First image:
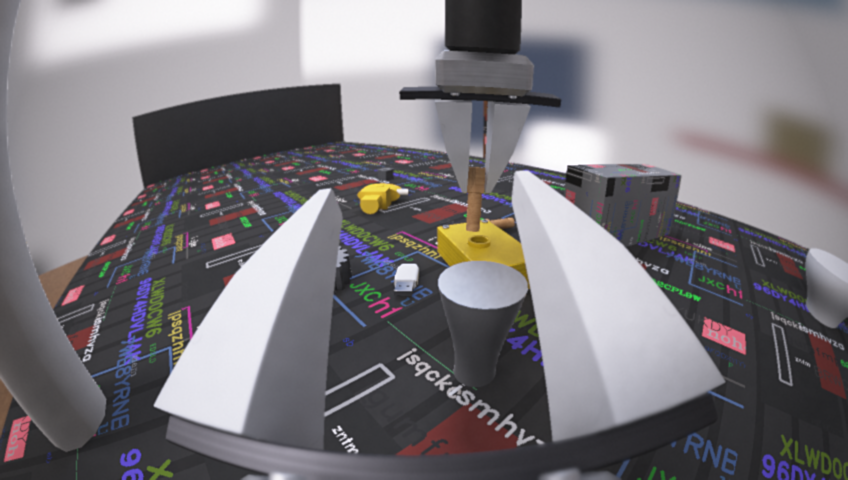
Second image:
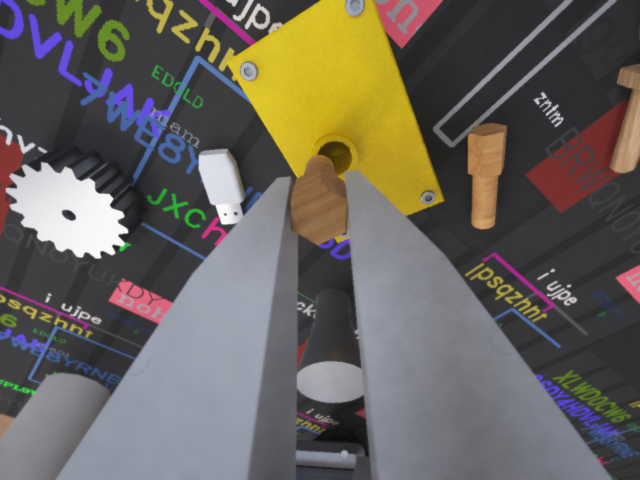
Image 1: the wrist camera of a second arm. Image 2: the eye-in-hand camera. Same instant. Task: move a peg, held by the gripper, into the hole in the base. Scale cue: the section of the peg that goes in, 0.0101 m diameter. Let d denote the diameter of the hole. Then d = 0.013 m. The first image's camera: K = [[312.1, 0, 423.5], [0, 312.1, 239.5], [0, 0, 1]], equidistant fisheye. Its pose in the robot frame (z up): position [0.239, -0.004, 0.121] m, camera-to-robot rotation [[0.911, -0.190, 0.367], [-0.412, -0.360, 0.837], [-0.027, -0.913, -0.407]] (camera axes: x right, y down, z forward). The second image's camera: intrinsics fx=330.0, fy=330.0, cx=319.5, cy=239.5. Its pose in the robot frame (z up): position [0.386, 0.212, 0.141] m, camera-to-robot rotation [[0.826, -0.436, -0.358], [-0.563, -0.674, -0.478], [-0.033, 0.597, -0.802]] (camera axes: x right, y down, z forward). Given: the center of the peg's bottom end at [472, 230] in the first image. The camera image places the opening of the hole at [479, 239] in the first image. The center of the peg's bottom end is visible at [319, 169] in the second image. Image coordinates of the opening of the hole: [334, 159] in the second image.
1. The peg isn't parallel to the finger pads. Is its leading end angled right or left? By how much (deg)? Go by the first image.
Left, 2 deg

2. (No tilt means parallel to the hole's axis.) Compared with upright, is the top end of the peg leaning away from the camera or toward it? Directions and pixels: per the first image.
away

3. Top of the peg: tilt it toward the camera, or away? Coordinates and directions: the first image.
Toward

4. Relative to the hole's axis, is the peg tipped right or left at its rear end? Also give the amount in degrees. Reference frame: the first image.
Right, 2 deg

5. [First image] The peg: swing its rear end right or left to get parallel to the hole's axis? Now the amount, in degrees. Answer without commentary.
Left, 2 deg

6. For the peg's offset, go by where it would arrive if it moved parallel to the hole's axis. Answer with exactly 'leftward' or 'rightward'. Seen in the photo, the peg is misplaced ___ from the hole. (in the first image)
leftward

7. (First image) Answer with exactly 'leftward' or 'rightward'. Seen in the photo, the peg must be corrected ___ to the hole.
rightward
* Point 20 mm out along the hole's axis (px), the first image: [480, 213]
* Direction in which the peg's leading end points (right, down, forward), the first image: [-0.04, 0.98, 0.22]
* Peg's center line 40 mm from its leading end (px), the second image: [319, 207]
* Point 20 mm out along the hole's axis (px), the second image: [334, 184]
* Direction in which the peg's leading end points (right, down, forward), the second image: [0.00, -0.42, 0.91]
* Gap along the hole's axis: 7 mm
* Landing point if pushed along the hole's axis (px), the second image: [320, 161]
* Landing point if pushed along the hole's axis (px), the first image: [472, 239]
